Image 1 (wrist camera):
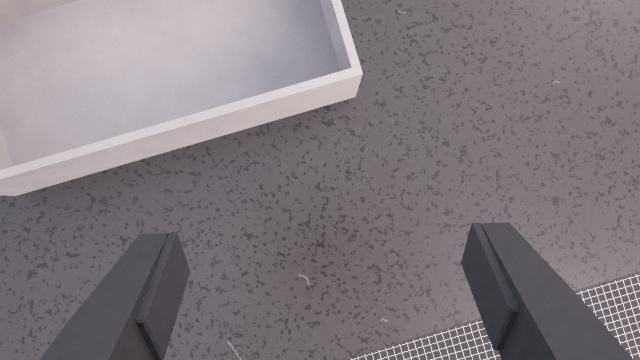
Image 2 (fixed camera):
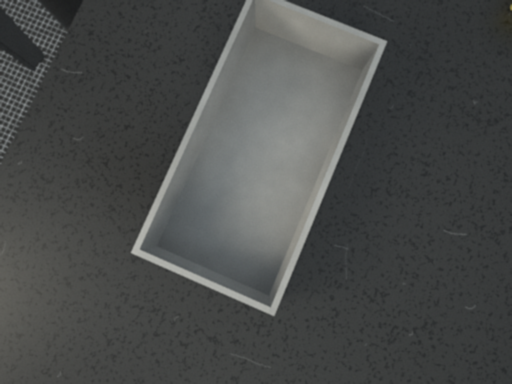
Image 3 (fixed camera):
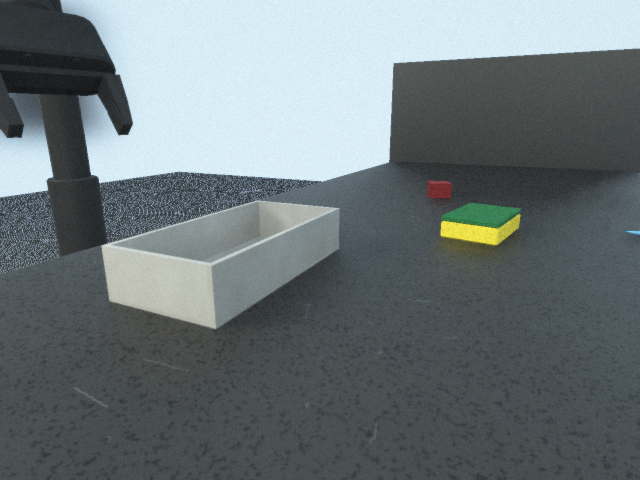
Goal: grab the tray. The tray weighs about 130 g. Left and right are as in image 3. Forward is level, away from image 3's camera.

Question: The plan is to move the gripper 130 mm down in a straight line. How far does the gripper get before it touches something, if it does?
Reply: About 117 mm
